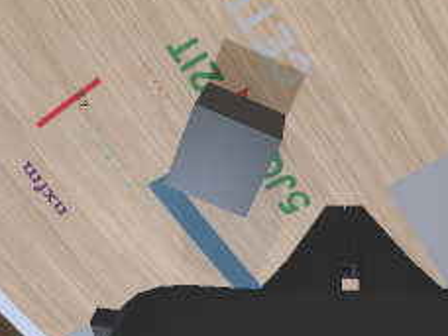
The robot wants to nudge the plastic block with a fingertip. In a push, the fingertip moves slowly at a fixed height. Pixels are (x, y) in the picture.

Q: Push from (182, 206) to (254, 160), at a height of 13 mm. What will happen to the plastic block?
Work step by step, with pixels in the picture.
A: In the picture, it goes mostly right.
The center of mass is at (226, 149).
The push's line passes below the center of mass.
Pushing right, below the center of mass, turns it counterclockwise.
Answer: It slides, and turns counterclockwise by about 30° (seen from above).
